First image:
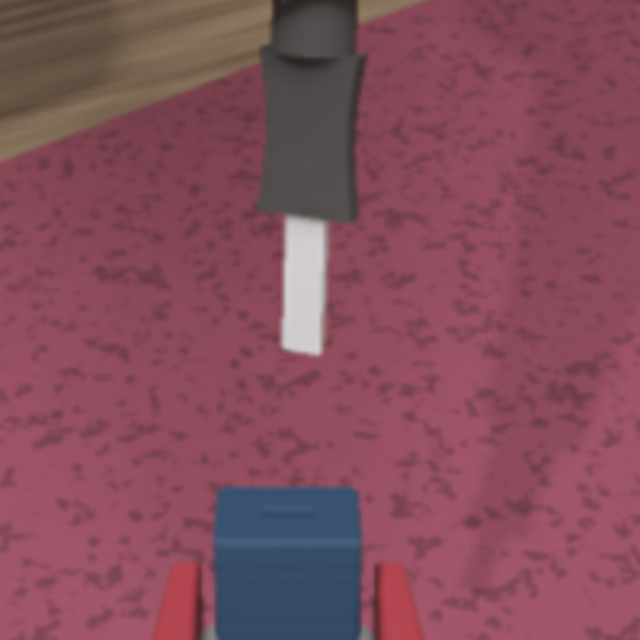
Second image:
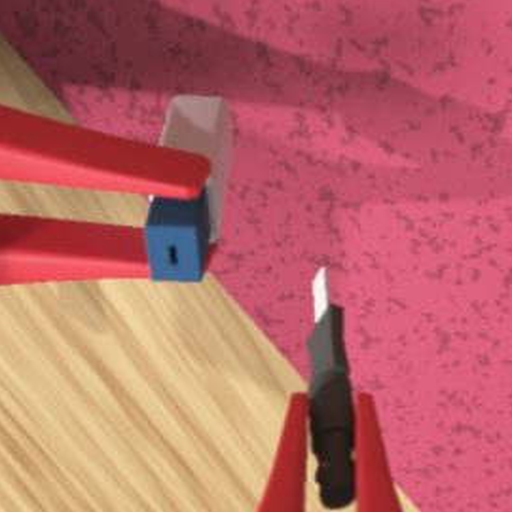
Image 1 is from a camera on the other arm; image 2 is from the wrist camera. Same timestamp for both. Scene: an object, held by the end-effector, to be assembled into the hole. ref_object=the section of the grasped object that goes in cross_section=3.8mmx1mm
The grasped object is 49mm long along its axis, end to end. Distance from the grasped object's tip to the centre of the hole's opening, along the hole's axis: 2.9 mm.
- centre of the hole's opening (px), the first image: [287, 511]
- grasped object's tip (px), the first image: [303, 349]
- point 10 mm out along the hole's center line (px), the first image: [287, 401]
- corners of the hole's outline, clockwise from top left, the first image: [263, 507], [312, 507], [312, 515], [263, 515]
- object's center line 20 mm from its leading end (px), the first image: [310, 140]
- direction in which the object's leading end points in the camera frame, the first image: [-0.03, 0.91, 0.42]
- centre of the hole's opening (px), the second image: [173, 256]
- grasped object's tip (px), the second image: [320, 274]
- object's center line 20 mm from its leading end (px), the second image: [326, 352]
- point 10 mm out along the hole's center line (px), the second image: [165, 291]
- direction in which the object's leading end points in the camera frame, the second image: [-0.08, -0.69, 0.72]
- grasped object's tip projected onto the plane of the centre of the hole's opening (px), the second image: [320, 265]
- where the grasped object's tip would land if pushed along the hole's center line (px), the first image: [303, 377]

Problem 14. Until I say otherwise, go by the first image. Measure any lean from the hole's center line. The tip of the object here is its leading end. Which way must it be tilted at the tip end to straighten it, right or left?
right

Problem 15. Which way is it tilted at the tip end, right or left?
left

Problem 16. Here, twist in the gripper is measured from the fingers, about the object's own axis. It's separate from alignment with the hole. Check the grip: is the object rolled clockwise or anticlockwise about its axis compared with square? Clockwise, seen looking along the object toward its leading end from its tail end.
clockwise

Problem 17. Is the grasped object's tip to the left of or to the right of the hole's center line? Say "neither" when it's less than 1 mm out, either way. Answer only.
right

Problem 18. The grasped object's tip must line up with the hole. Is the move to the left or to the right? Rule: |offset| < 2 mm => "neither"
neither

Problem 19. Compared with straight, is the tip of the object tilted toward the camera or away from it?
The tip is tilted 4° toward the camera.

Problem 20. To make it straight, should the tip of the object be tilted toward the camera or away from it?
The tip should be tilted 4° away from the camera.

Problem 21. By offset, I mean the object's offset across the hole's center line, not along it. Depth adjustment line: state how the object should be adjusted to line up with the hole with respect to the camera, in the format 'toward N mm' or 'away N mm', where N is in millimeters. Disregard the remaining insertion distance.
toward 26 mm

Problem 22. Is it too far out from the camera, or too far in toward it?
Too far out from the camera, 26 mm.

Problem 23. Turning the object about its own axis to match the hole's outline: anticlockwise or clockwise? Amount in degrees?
26 degrees anticlockwise

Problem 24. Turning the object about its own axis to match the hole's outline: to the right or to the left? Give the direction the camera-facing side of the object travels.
right
